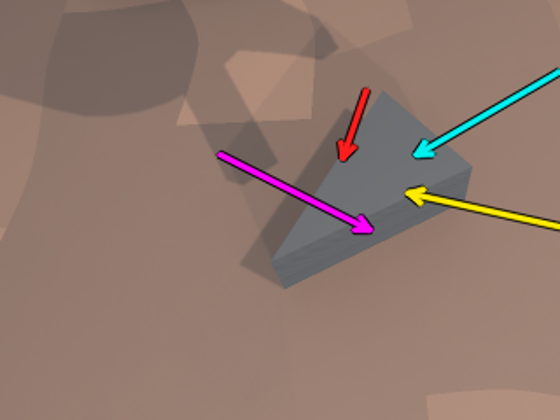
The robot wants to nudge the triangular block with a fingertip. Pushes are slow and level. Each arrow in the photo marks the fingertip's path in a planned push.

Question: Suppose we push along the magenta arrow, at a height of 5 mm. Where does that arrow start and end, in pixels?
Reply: From (220, 154) to (369, 230)

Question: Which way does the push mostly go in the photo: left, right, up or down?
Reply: right

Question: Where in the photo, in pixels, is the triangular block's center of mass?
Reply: (379, 186)

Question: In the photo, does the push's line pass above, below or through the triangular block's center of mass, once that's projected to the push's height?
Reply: Below it

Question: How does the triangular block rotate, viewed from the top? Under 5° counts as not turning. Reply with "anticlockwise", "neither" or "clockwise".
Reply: anticlockwise
